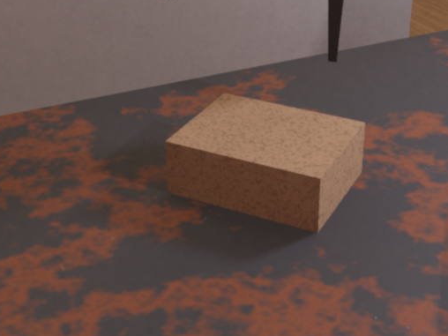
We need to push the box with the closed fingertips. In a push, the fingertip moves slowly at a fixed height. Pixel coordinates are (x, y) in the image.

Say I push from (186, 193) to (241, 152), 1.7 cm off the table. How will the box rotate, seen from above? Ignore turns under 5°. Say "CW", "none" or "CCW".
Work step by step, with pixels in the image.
In the image, it goes mostly right.
The center of mass is at (267, 157).
The push's line passes above the center of mass.
Pushing right, above the center of mass, turns it clockwise.
Answer: CW
